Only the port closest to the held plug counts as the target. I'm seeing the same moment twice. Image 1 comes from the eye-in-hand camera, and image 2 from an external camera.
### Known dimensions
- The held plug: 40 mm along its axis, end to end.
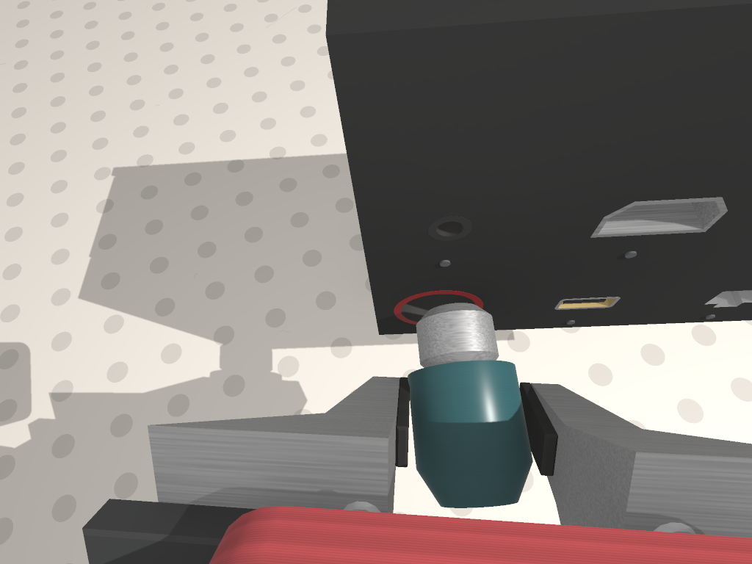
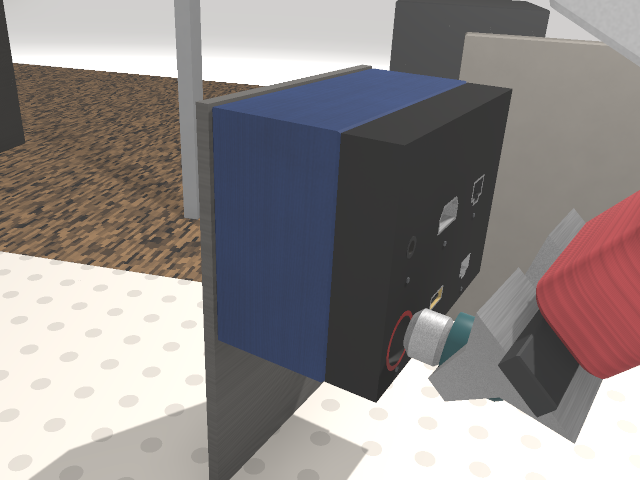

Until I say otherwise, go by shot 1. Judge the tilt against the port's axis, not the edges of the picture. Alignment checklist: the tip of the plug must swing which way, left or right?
right
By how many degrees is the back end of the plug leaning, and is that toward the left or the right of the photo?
2°, toward the right.
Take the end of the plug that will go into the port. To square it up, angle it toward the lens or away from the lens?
Away from the lens
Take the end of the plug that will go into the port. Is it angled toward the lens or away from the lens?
Toward the lens
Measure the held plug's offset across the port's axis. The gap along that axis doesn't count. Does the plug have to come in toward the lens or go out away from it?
out
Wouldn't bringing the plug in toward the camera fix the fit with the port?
No
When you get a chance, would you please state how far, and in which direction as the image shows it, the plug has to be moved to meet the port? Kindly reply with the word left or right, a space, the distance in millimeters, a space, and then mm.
left 3 mm
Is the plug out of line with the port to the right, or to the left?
right
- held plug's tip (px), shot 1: (452, 311)
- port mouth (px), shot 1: (438, 309)
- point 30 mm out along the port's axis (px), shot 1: (449, 440)
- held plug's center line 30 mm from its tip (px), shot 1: (471, 449)
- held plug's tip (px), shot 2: (410, 329)
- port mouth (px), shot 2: (399, 340)
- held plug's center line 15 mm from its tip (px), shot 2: (452, 346)
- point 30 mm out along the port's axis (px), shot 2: (486, 371)
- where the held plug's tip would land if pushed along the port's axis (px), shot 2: (404, 327)
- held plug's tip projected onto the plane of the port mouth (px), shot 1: (451, 302)
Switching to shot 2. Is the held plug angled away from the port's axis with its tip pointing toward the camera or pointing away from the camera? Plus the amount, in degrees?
toward, 5°
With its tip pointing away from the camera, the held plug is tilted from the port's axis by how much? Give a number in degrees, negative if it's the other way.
-5
